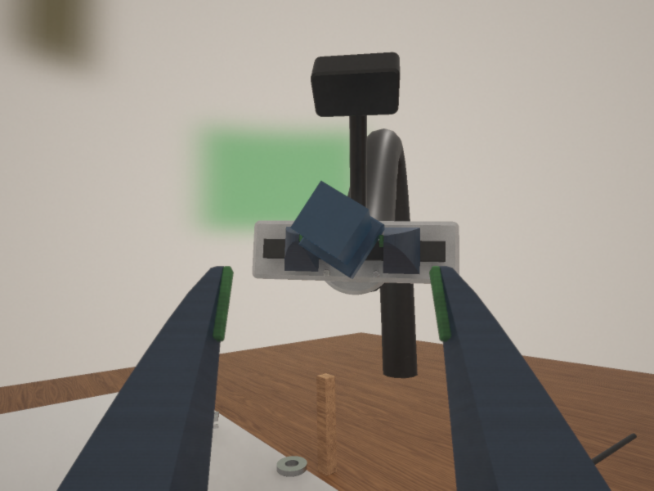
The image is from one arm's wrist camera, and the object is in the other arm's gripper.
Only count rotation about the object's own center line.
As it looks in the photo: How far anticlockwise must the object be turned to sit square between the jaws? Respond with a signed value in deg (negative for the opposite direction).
31
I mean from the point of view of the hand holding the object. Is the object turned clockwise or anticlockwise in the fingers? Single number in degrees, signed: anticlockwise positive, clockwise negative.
31
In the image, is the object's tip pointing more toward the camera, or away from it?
Toward
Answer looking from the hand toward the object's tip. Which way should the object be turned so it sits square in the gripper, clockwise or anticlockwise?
Clockwise
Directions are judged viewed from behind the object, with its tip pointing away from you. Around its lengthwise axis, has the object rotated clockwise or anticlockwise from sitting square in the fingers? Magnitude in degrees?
Anticlockwise, 31 deg
